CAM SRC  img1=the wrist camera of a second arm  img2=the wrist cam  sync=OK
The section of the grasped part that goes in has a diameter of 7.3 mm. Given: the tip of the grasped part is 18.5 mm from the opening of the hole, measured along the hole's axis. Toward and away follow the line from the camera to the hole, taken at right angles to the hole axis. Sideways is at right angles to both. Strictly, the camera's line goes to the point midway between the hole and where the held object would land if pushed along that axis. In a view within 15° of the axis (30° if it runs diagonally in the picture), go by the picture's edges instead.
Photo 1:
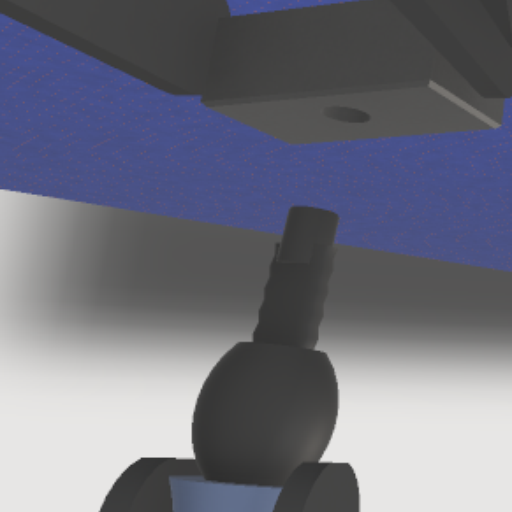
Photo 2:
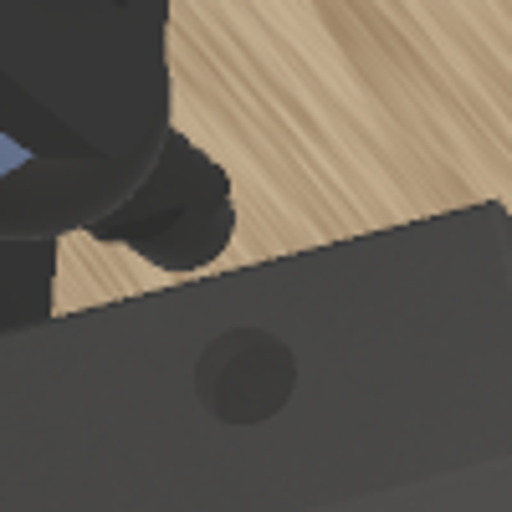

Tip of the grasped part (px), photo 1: (314, 211)
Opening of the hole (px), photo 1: (346, 114)
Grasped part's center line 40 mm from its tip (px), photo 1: (250, 484)
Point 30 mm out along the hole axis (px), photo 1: (316, 293)
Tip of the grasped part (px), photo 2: (186, 224)
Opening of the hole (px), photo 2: (244, 376)
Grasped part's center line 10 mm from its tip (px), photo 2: (131, 182)
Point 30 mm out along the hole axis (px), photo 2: (115, 270)
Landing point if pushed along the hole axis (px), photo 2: (259, 292)
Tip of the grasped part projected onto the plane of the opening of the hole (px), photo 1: (333, 100)
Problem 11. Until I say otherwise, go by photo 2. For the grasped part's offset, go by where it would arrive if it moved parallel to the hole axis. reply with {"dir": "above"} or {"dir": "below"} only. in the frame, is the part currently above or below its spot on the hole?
{"dir": "above"}
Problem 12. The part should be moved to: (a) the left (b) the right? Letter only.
a
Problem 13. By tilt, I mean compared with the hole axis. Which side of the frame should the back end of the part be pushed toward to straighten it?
Right
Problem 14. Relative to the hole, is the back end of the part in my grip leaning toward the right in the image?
No
